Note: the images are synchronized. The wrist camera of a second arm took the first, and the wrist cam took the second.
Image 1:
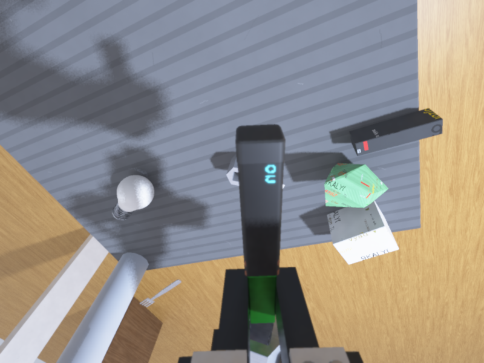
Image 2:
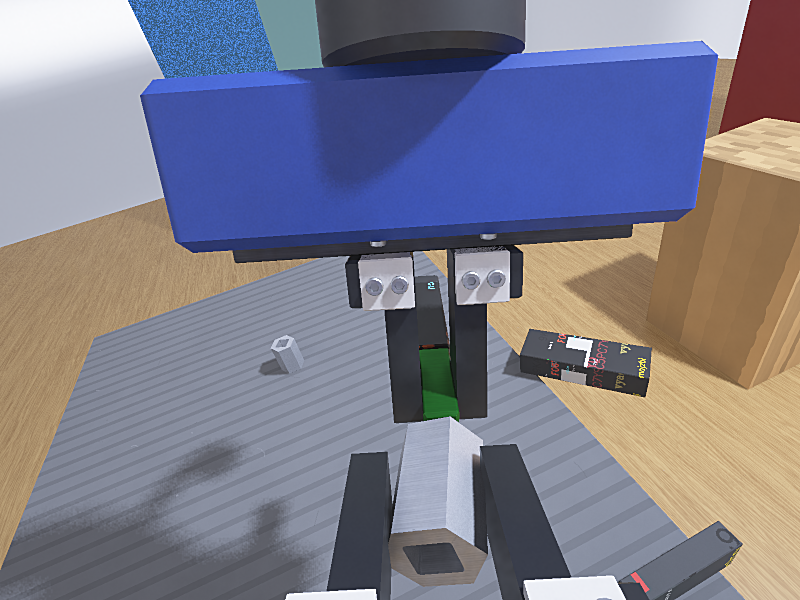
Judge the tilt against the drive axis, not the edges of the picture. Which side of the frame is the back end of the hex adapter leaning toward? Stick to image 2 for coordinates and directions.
Left
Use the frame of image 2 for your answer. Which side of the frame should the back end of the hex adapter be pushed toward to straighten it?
Right
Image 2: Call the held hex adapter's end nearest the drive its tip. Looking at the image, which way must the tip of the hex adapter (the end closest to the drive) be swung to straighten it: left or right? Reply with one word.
left
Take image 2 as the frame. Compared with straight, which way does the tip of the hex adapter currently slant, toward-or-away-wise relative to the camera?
Away from the camera
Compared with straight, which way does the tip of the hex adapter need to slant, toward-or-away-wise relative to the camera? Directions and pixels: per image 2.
Toward the camera
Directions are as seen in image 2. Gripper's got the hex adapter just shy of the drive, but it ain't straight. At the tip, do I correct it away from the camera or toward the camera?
Toward
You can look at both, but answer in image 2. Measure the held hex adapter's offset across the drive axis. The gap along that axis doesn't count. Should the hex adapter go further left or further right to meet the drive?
right
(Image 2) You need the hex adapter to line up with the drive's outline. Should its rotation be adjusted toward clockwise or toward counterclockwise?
It should be adjusted toward clockwise.
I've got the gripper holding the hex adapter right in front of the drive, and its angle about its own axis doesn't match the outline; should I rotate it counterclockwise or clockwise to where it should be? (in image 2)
Rotate it 17° clockwise.
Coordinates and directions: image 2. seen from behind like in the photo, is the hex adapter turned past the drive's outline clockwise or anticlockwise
anticlockwise
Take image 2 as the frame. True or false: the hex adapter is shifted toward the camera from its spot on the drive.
True
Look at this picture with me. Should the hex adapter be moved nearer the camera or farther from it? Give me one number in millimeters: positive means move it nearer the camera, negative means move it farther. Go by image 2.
-3 mm
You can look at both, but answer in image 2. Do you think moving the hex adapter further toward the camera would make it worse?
Yes
